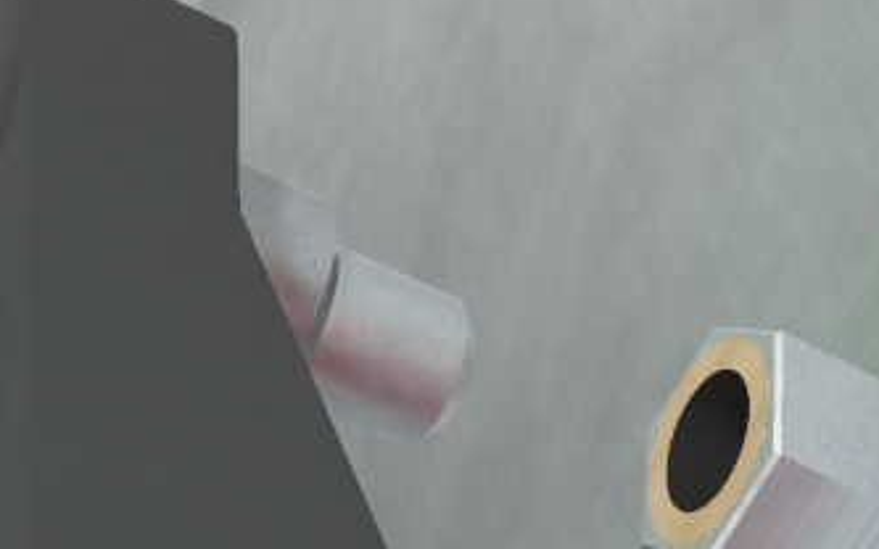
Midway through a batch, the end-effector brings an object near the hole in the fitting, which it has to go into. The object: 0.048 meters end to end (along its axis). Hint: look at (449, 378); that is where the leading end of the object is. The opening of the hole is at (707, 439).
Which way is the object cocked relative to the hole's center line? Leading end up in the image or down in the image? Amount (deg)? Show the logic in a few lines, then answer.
Leading end at (449, 378)
10 mm back along its center line: (331, 326)
If it were straight, that would be at (331, 322)
The difference has a component of 3.6 px down in the image
At about 14.0 px/mm, that's 3.6 / 14.0 = 0.3 mm
Its tail end leans asin(0.3 / 10) = 2° that way, so its leading end points up in the image
Answer: Up, 2°

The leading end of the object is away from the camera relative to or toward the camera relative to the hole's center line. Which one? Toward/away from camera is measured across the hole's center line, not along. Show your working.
Leading end at (449, 378), hole at (707, 439)
Gap along the axis ≈ 22.0 mm
Pushed straight in, it lands at (704, 499)
Its miss has a component of 18.5 px toward the camera
Scale that way ≈ 6.36 px/mm
Offset = 18.5 / 6.36 = 2.9 mm
Answer: Toward
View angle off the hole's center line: 63°
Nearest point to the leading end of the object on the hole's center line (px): (459, 321)
